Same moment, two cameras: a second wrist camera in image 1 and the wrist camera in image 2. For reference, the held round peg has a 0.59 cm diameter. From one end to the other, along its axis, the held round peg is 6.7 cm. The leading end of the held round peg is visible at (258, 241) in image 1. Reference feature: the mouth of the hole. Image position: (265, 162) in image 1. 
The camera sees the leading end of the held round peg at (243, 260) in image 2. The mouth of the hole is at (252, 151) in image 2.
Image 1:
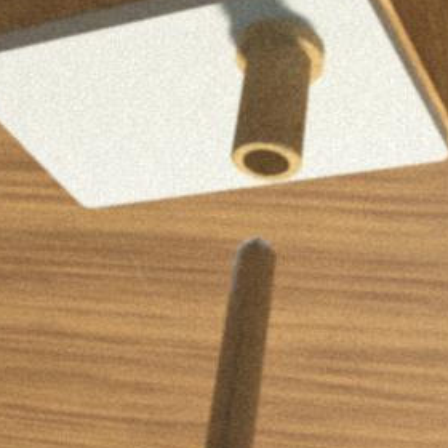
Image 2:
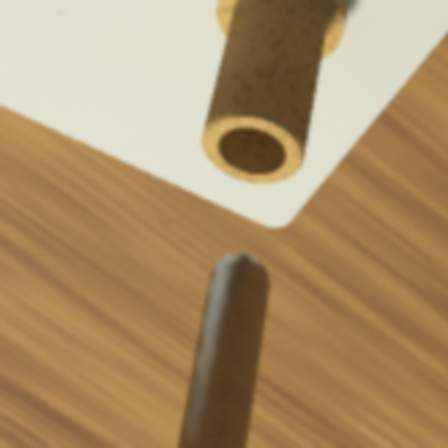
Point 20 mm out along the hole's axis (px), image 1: (249, 284)
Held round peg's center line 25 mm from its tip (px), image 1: (233, 418)
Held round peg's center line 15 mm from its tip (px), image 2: (220, 396)
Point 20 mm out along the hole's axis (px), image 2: (217, 312)
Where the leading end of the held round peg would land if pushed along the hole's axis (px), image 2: (266, 149)
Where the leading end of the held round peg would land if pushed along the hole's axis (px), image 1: (269, 157)

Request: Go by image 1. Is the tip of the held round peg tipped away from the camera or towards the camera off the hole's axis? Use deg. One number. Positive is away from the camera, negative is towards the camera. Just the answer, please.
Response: 2.5

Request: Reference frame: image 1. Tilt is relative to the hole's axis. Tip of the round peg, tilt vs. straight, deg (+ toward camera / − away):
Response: -2.5°

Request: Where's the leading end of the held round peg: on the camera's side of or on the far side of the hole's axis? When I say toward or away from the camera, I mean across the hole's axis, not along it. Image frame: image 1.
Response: Camera's side

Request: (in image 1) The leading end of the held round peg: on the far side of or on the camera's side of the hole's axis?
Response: Camera's side

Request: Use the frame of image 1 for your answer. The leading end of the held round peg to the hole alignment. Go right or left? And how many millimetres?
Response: 0 mm

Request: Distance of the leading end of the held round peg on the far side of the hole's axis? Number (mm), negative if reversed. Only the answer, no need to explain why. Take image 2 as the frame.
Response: -1

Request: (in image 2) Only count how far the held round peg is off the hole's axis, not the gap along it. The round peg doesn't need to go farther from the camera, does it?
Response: Yes, it does.
